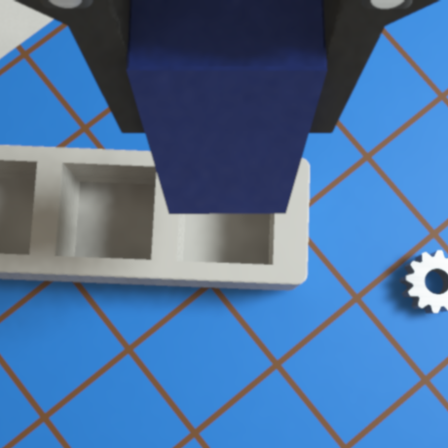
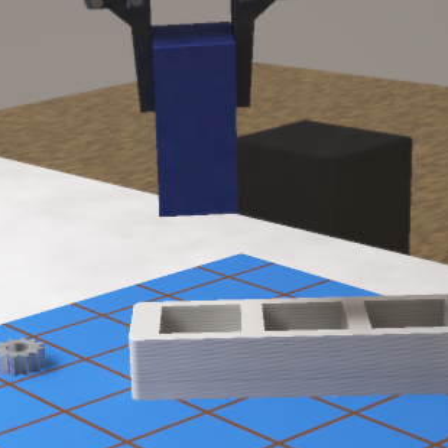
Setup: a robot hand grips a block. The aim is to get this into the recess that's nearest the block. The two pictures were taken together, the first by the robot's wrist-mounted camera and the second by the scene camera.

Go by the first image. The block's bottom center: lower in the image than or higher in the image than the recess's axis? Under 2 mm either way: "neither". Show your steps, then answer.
Bottom at (227, 160), recess at (226, 215)
Gap along the axis ≈ 52.9 mm
Pushed straight in, it lands at (227, 204)
Its miss has a component of 11.7 px up in the image
Scale that way ≈ 2.7 px/mm
Offset = 11.7 / 2.7 = 4.3 mm
Answer: higher
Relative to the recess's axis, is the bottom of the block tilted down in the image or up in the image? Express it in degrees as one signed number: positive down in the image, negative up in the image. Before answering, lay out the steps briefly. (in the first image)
Bottom at (227, 160)
50 mm back along its center line: (226, 53)
If it were straight, that would be at (226, 82)
The difference has a component of 29.7 px up in the image
At about 4.91 px/mm, that's 29.7 / 4.91 = 6.0 mm
Its rear end leans asin(6.0 / 50) = 7° that way, so its bottom points down in the image
Answer: 7
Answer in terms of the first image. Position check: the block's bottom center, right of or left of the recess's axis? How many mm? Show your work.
Bottom at (227, 160), recess at (226, 215)
Gap along the axis ≈ 52.9 mm
Pushed straight in, it lands at (227, 204)
Its miss has a component of 0.7 px right
Scale that way ≈ 2.76 px/mm
Offset = 0.7 / 2.76 = 0.3 mm
Answer: 0.3 mm right
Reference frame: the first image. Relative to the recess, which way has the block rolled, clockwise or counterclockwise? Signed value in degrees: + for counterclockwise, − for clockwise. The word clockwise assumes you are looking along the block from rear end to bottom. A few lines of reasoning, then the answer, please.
Across its bottom, its midline runs from (171, 160) to (282, 160)
Matched to the recess, that would run from (172, 158) to (282, 162)
So it's rolled about 3° counterclockwise
Answer: 3
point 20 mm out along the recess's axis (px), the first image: (226, 203)
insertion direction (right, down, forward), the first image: [-0.01, 0.13, 0.99]
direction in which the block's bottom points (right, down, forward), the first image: [-0.01, 0.25, 0.97]
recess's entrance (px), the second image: (200, 318)
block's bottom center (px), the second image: (197, 201)
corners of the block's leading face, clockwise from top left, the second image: (159, 189), (231, 185), (236, 213), (160, 217)
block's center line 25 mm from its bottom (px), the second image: (195, 143)
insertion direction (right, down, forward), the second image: [0.06, 0.93, 0.35]
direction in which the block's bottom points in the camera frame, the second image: [0.06, 0.88, 0.46]
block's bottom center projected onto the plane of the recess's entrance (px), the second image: (200, 322)
